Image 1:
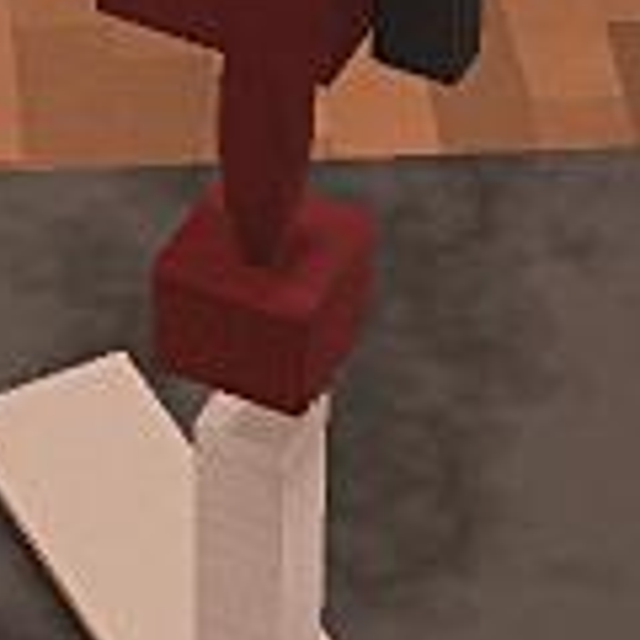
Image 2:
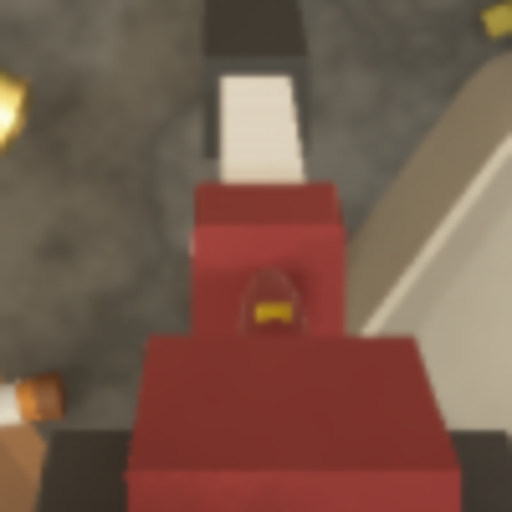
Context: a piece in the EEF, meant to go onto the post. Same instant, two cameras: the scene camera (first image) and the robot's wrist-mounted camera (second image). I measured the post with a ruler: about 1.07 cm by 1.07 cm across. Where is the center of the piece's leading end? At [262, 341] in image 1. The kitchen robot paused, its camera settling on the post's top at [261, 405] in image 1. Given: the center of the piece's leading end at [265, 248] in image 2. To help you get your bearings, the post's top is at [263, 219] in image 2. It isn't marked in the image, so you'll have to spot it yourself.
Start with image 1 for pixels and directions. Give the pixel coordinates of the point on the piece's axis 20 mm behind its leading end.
[265, 204]

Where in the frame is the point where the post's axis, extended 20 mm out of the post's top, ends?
[263, 271]

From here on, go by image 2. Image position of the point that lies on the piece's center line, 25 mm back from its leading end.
[272, 337]

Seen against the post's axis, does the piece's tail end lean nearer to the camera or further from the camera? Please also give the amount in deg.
0°

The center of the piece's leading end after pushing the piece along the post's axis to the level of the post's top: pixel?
[263, 219]

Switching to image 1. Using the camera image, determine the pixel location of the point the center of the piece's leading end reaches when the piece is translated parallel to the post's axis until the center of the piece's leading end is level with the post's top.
[261, 405]

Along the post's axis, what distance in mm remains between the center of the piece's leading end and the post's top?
9.7 mm

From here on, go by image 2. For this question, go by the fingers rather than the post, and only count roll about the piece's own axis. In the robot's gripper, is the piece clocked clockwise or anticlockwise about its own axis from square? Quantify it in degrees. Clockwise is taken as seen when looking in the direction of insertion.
0°

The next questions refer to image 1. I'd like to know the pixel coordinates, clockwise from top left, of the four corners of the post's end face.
[239, 359], [327, 390], [284, 453], [195, 421]

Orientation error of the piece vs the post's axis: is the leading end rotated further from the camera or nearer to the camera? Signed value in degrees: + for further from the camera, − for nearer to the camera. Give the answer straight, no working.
0
